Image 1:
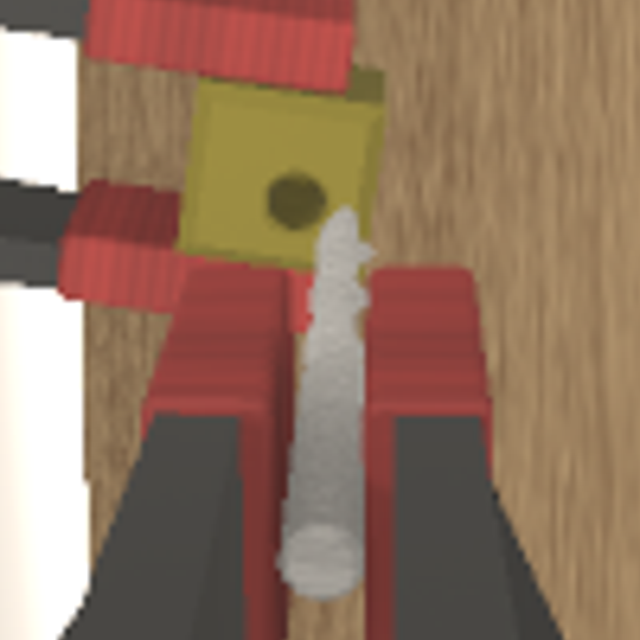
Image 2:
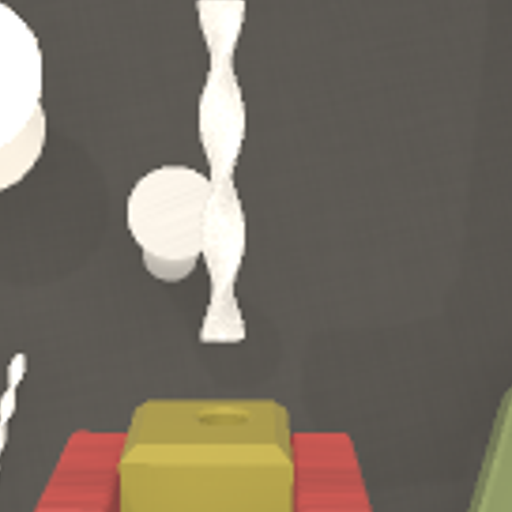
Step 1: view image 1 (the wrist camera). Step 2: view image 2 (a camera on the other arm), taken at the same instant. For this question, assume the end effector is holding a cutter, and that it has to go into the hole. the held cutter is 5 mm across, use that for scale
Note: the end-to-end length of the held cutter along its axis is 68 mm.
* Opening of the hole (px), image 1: (296, 204)
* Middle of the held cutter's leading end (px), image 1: (346, 233)
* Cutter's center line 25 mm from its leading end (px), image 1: (339, 324)
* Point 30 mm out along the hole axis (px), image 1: (279, 306)
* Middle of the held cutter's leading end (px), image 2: (222, 338)
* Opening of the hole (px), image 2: (223, 416)
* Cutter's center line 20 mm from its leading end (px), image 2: (221, 160)
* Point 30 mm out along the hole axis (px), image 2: (221, 142)
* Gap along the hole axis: 7.6 mm
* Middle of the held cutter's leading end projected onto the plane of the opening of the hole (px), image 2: (223, 402)
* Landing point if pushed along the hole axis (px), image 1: (348, 210)

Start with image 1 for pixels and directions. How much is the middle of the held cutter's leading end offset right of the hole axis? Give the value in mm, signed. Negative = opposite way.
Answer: 4.9

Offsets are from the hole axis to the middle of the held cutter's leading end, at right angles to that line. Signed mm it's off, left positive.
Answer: -4.9 mm

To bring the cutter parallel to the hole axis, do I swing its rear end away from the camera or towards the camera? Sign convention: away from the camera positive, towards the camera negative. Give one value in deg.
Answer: 0
